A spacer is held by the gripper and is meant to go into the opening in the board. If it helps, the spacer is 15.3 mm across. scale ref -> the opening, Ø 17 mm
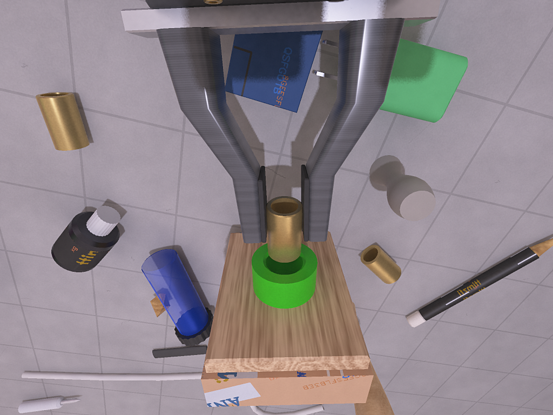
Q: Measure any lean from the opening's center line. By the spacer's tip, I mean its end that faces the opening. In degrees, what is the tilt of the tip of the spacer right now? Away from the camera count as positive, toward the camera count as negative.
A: +5°
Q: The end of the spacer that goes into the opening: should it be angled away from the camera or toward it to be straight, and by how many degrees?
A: Toward the camera, 5°
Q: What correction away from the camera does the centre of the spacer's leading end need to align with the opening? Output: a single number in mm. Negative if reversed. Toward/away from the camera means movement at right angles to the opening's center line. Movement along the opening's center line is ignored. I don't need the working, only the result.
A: -3.5
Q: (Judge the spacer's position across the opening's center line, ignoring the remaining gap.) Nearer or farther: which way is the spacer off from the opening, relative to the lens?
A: Farther
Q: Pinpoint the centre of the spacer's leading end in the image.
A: (284, 250)
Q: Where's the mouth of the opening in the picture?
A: (284, 259)
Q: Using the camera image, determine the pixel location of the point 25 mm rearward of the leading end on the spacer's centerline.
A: (284, 205)
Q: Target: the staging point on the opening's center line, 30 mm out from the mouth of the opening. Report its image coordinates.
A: (284, 202)
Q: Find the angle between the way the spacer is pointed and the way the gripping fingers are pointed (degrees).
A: 10°
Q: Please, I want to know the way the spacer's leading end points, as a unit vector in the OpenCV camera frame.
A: [0.01, 0.82, 0.58]
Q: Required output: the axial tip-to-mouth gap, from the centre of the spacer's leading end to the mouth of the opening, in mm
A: 2.5 mm
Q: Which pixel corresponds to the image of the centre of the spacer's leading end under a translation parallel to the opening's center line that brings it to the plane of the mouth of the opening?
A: (284, 254)
